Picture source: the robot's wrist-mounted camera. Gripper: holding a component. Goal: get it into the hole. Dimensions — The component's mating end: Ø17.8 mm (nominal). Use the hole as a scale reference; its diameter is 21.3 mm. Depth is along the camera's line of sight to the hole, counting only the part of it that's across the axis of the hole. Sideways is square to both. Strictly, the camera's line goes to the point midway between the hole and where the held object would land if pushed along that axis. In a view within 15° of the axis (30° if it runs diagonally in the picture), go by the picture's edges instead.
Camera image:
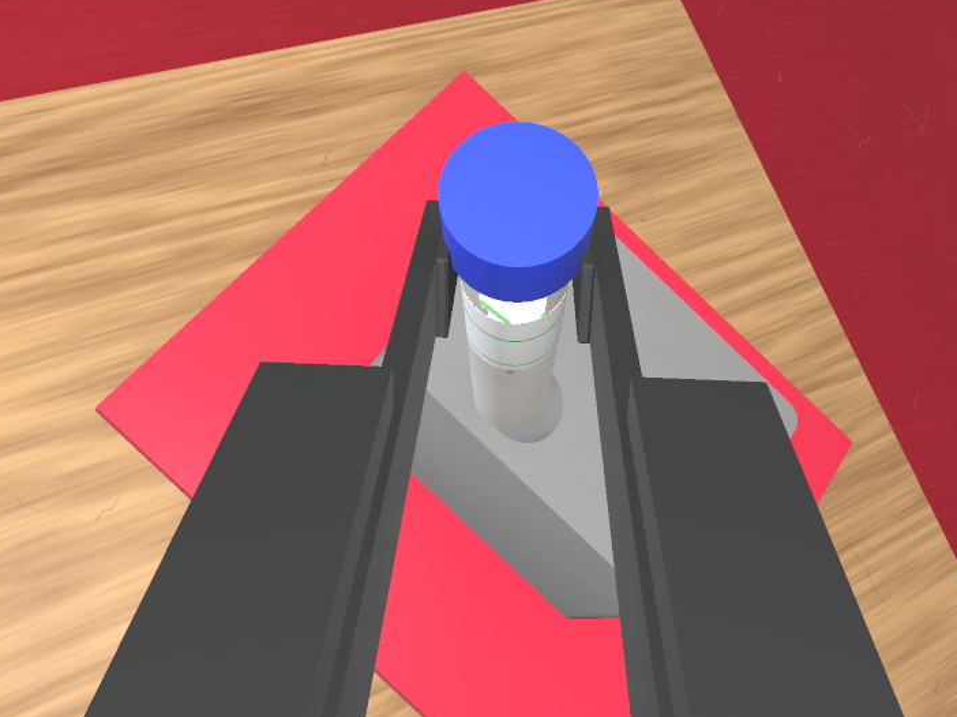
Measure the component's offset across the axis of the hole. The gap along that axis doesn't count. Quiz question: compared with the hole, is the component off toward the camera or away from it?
Toward it
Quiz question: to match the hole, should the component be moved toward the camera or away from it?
Away from it
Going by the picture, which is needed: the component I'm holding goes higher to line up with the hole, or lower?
lower
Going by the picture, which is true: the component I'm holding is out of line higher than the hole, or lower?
higher
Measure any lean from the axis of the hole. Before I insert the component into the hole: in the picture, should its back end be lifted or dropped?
Dropped
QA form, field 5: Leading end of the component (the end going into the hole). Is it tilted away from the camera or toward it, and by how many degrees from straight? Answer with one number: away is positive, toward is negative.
18°
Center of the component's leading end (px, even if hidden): (510, 395)
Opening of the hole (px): (524, 399)
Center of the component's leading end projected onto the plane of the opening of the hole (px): (503, 399)
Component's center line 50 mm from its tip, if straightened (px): (604, 343)
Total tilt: 21 degrees
